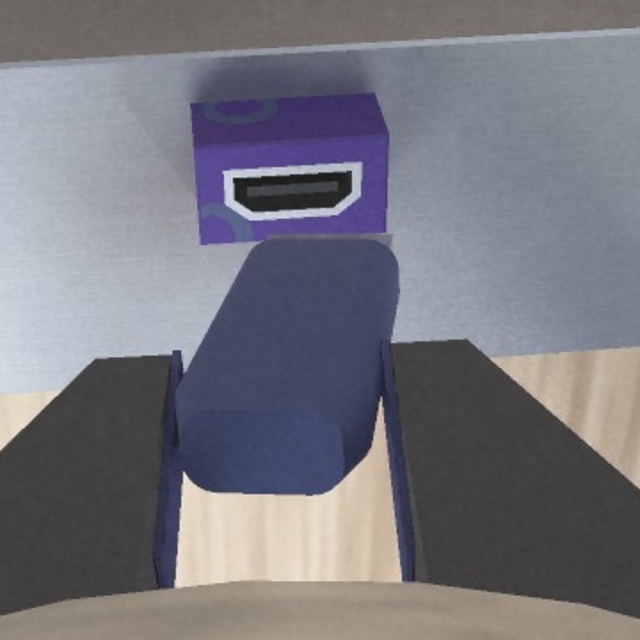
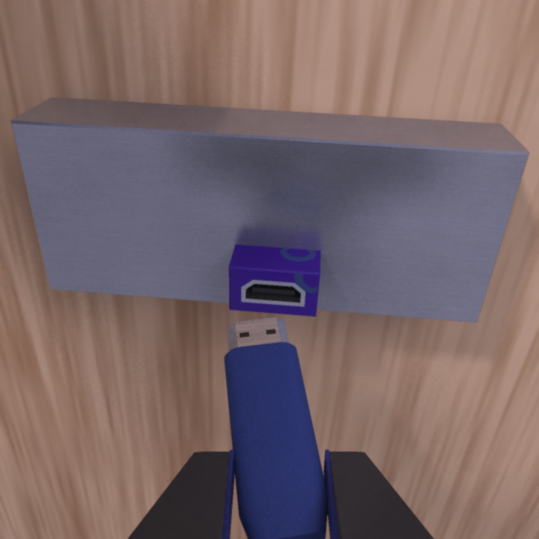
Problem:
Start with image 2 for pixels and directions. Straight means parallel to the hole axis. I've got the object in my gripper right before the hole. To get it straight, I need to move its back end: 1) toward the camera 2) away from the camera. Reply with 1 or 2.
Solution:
1
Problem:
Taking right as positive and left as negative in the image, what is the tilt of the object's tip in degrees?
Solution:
-14.8°
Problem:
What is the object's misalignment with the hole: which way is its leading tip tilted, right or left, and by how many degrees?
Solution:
Left, 14.8 degrees
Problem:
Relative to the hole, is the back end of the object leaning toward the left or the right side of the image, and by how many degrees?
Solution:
Toward the right side, 14.8 degrees
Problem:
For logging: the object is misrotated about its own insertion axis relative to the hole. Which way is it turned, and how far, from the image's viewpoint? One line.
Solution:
counterclockwise 2.1 degrees
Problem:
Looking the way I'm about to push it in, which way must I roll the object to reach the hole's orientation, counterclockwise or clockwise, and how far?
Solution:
Clockwise, 2.1°.
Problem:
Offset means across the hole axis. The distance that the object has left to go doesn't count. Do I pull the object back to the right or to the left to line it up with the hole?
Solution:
right
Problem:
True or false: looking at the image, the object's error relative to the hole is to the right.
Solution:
False
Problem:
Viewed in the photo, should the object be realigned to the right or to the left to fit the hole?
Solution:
Right
